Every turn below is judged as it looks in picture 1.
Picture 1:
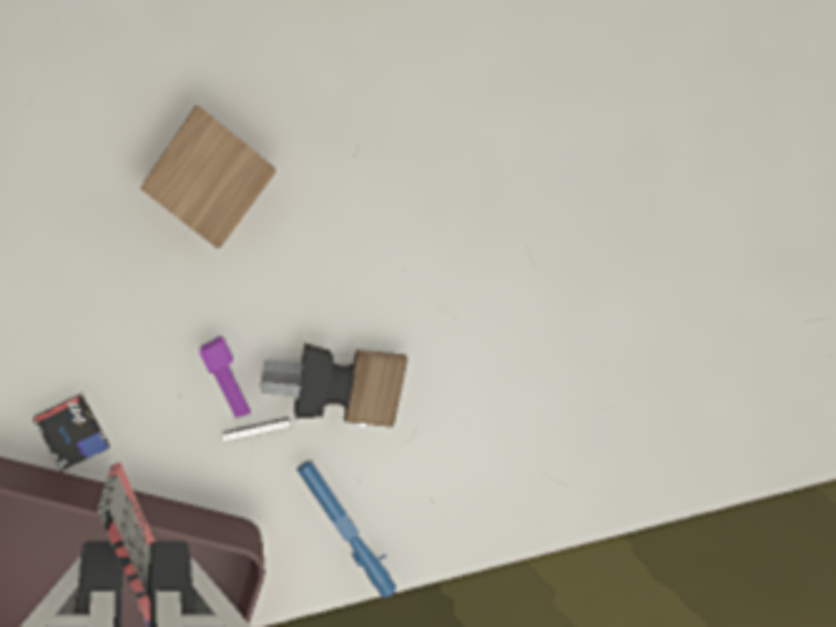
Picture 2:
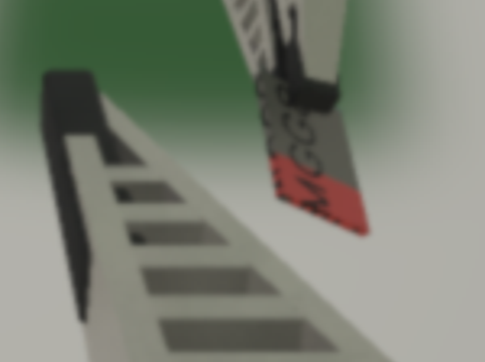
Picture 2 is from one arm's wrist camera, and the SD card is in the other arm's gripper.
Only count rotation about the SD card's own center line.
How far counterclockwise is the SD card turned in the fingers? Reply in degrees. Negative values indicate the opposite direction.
22

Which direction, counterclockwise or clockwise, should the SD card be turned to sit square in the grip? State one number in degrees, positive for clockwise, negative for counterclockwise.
22
